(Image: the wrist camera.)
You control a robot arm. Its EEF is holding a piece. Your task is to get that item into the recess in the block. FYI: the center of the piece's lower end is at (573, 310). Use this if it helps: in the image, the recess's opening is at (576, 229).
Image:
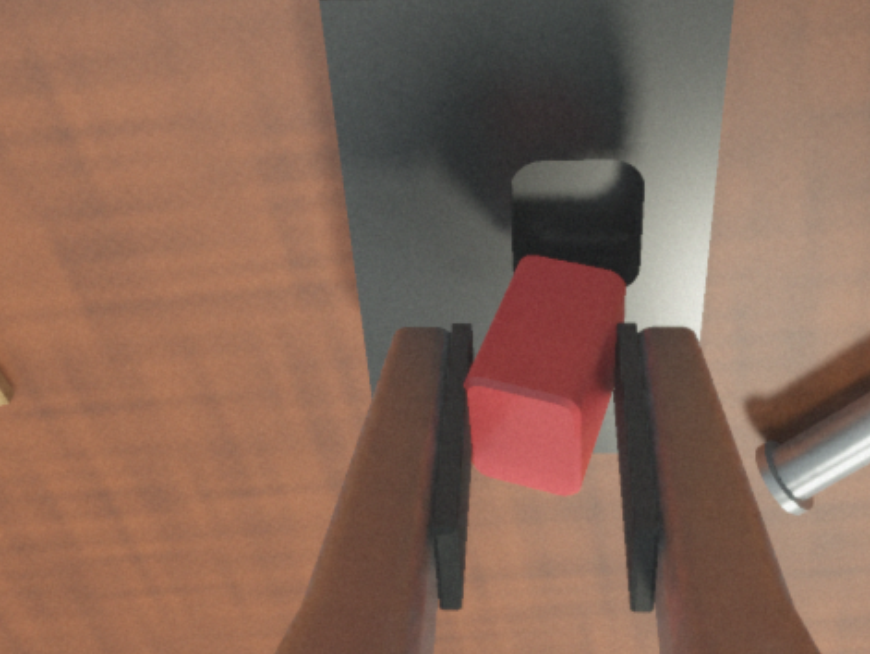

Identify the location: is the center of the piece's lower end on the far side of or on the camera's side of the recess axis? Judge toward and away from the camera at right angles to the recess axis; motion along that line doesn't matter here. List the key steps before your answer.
Leading end at (573, 310), recess at (576, 229)
Gap along the axis ≈ 13.3 mm
Pushed straight in, it lands at (569, 245)
Its miss has a component of 15.5 px away from the camera
Scale that way ≈ 5.96 px/mm
Offset = 15.5 / 5.96 = 2.6 mm
=> far side
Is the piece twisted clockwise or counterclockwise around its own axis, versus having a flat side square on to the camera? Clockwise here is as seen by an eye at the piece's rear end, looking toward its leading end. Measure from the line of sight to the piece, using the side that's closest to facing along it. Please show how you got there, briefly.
Across its leading end, its midline runs from (527, 300) to (620, 320)
Square to the camera, that would run from (528, 292) to (618, 328)
So it's rolled about 15° counterclockwise
=> counterclockwise
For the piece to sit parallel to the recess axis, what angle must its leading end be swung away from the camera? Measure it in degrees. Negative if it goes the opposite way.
+5
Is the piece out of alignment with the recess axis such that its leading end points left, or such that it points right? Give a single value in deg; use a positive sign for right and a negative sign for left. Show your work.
Leading end at (573, 310)
20 mm back along its center line: (524, 435)
If it were straight, that would be at (579, 429)
The difference has a component of 55.7 px left
At about 8.96 px/mm, that's 55.7 / 8.96 = 6.2 mm
Its rear end leans asin(6.2 / 20) = 18° that way, so its leading end points right
=> +18
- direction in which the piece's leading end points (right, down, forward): [0.33, -0.65, 0.68]
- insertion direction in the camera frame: [0.03, -0.60, 0.80]
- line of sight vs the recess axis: 37°
